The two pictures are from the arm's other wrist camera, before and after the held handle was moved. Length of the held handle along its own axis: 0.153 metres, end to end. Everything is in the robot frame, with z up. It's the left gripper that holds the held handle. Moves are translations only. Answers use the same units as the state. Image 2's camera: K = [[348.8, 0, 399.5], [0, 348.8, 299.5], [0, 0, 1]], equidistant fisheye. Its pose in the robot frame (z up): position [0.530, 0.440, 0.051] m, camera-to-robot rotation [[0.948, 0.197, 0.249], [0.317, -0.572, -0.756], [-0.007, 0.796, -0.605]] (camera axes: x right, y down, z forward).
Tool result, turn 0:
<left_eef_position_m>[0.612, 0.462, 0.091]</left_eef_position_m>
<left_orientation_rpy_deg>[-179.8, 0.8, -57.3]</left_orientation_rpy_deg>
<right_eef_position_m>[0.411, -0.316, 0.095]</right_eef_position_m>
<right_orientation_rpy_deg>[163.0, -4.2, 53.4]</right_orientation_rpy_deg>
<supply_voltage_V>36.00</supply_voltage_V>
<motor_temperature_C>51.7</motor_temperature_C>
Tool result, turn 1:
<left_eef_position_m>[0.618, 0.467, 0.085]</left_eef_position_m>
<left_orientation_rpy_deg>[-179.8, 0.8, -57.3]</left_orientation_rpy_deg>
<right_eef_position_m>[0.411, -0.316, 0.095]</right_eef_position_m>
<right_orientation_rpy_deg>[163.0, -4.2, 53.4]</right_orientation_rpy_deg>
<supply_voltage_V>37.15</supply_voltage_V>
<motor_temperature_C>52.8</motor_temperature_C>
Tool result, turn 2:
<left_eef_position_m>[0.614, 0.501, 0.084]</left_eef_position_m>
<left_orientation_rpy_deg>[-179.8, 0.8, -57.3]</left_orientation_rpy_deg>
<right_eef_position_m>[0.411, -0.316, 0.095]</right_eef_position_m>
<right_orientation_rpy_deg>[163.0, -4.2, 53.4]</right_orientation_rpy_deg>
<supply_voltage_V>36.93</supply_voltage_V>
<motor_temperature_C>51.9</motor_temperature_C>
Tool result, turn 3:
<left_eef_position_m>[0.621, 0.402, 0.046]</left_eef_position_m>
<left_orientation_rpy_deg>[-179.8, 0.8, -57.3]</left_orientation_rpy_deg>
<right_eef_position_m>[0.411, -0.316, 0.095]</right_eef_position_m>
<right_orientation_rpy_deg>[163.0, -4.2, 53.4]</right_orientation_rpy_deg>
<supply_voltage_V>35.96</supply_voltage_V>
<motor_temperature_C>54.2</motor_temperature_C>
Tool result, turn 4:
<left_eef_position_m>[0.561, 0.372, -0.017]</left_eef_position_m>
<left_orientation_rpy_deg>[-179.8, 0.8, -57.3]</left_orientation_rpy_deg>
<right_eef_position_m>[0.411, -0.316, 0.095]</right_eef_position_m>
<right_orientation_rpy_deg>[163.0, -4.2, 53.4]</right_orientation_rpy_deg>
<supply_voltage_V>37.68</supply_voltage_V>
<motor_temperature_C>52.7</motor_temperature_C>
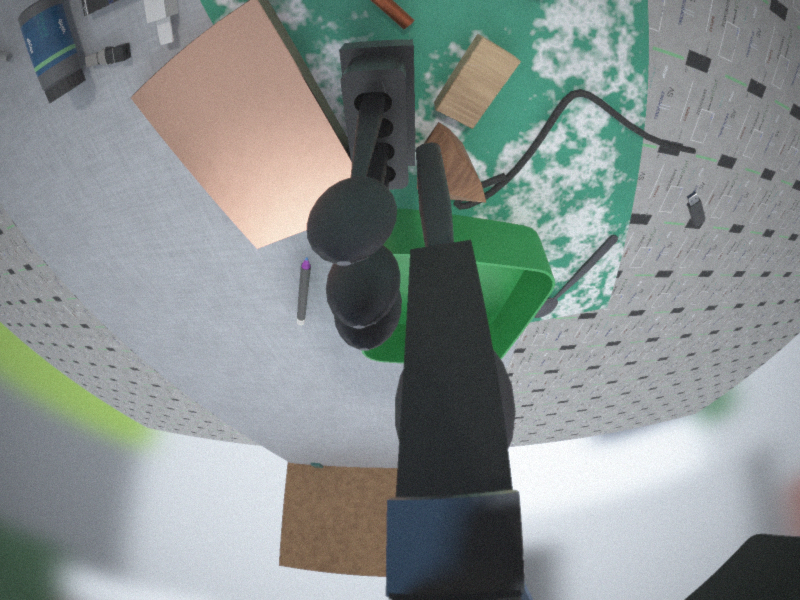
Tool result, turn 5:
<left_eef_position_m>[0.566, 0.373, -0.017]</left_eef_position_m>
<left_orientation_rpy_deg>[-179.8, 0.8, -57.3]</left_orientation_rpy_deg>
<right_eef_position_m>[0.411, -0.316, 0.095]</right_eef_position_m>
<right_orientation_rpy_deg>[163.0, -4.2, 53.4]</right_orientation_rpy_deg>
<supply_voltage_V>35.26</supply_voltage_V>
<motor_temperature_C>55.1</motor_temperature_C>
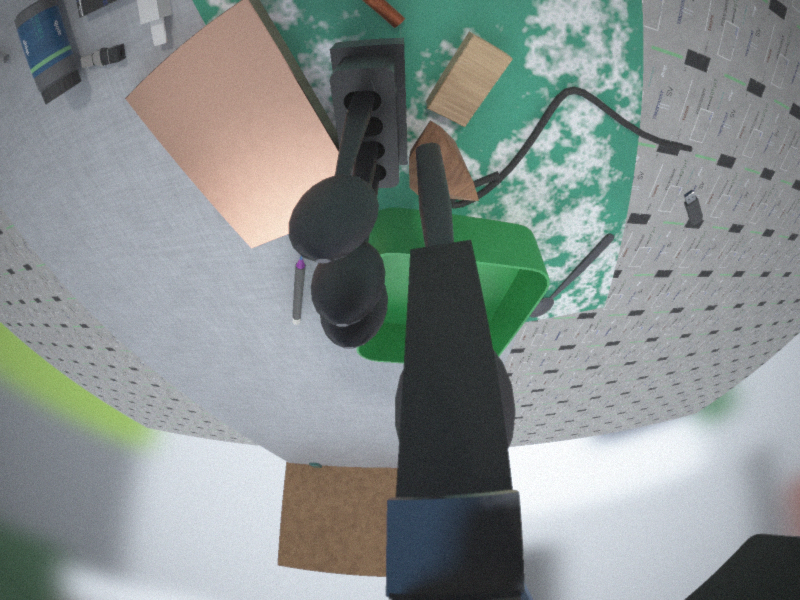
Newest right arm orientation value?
[163.0, -4.2, 53.4]
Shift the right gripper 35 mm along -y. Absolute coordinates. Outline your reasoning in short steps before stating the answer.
Now at [0.411, -0.316, 0.095]
Move by [0.000, -0.035, 0.000]
x: 0.411 + 0.000 = 0.411
y: -0.316 - 0.035 = -0.351
z: 0.095 + 0.000 = 0.095
=> [0.411, -0.351, 0.095]
